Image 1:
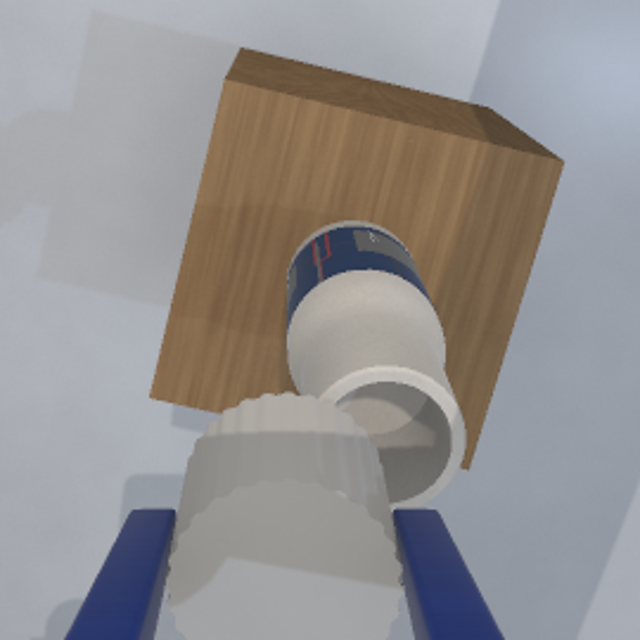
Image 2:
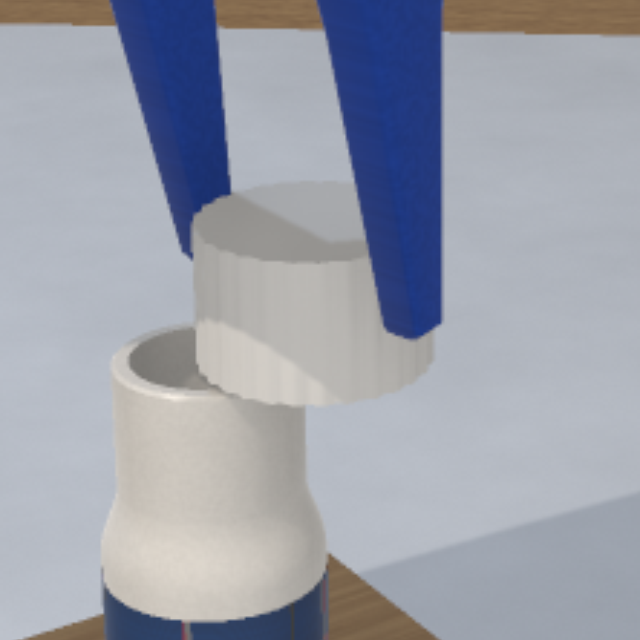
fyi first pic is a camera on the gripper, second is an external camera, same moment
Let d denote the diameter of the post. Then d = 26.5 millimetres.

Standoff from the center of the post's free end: 3.4 mm
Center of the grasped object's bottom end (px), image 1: (284,484)
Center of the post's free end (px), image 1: (385,443)
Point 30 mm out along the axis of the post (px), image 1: (418,601)
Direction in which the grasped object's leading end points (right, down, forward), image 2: [0.00, 0.95, 0.30]
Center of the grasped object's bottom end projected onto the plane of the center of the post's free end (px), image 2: (316,379)
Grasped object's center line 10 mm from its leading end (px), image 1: (284,532)
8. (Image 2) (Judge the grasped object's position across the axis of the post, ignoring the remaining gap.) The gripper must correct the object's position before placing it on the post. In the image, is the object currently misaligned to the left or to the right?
To the right
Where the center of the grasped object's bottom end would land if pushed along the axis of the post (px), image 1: (284,469)
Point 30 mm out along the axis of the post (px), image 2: (200,149)
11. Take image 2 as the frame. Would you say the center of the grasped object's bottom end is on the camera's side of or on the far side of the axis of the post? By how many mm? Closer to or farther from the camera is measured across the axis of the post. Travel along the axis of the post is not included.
8.9 mm to the camera's side
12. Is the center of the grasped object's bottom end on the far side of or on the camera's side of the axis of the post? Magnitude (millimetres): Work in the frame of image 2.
8.9 mm to the camera's side
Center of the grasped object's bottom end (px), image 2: (315,356)
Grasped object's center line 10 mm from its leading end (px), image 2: (314,286)
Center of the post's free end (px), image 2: (207,356)
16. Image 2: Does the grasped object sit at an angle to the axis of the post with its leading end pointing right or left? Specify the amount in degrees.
0.0°
